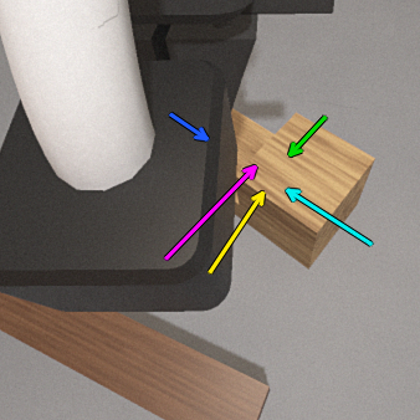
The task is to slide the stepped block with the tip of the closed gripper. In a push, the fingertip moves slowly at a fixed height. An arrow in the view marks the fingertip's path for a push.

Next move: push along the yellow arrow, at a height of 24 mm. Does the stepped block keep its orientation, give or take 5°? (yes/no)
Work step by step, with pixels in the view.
The push goes from (210, 271) to (262, 193).
In the view, it goes mostly up.
The center of mass is at (276, 179). Projected to the push's height, it's at (276, 170).
The push's line passes through the center of mass.
Pushing up, through the center of mass, slides it with almost no turn.
Answer: yes
